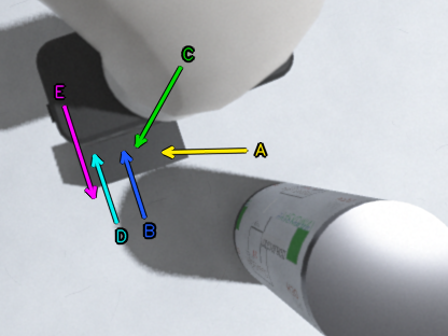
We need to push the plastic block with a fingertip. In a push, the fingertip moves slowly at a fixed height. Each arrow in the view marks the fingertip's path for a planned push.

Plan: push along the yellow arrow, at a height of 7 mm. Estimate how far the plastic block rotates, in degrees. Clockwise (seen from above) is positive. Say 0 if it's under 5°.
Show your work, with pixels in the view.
The push goes from (245, 150) to (163, 152).
In the view, it goes mostly left.
The center of mass is at (130, 154).
The push's line passes through the center of mass.
Pushing left, through the center of mass, slides it with almost no turn.
Answer: 0
